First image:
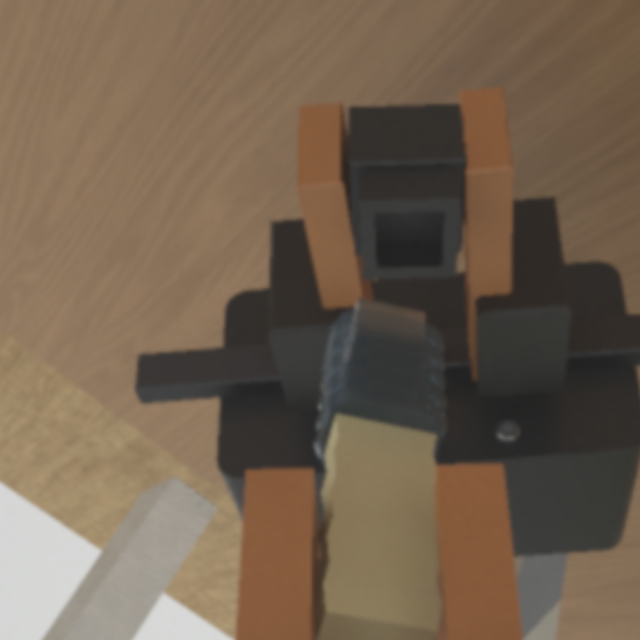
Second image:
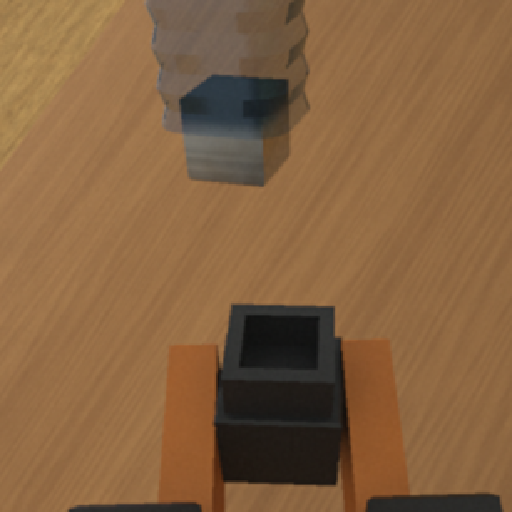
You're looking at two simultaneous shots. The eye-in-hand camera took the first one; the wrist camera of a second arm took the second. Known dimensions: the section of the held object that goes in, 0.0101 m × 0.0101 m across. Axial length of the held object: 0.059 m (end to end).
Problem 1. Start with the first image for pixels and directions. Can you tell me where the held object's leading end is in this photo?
(383, 331)

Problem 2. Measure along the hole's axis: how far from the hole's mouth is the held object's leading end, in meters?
0.0259 m

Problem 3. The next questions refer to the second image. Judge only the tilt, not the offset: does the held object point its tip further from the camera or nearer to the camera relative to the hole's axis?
Nearer

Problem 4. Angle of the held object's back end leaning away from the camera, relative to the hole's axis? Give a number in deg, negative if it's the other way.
9.7

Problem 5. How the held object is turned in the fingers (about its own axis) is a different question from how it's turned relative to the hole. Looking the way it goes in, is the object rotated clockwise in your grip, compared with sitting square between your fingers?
Yes

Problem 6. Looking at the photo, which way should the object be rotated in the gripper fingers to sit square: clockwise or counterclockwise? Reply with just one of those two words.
counterclockwise

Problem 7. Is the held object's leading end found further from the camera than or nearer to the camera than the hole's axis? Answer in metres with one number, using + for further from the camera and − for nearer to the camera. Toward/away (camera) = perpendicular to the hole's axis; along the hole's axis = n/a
0.0050

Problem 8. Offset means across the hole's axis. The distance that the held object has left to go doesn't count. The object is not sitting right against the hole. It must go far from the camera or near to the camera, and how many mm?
Near to the camera, by 5.0 mm.

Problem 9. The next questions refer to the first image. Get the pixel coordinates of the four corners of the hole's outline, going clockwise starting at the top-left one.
(374, 213), (444, 210), (443, 266), (376, 268)

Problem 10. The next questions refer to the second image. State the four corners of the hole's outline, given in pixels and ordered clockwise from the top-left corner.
(245, 314), (319, 316), (317, 370), (238, 367)

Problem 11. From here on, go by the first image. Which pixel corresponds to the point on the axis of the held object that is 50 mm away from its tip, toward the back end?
(376, 580)

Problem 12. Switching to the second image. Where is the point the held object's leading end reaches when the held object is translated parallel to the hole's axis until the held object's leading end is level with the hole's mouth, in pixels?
(249, 319)

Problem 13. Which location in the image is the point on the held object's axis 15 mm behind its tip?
(231, 40)

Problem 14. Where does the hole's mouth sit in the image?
(280, 341)

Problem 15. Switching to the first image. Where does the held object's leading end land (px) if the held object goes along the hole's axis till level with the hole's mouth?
(379, 218)

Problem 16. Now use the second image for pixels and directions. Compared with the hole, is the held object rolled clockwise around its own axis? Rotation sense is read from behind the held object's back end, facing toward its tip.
Yes

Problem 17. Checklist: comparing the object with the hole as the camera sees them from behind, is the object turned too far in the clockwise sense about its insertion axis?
Yes

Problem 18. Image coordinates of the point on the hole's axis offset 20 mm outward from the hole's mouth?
(278, 229)

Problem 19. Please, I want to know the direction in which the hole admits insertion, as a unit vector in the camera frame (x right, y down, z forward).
[0.01, 0.65, 0.76]

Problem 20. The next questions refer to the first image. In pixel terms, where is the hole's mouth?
(409, 240)

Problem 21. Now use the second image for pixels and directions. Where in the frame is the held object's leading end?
(240, 168)

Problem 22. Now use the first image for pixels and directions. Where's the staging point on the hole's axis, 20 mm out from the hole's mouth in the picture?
(414, 324)

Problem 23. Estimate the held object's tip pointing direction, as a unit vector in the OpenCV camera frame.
[0.01, -0.72, 0.70]

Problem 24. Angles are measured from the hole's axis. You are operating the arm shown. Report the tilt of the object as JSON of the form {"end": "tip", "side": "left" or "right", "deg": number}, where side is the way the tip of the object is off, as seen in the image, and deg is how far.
{"end": "tip", "side": "right", "deg": 1.9}
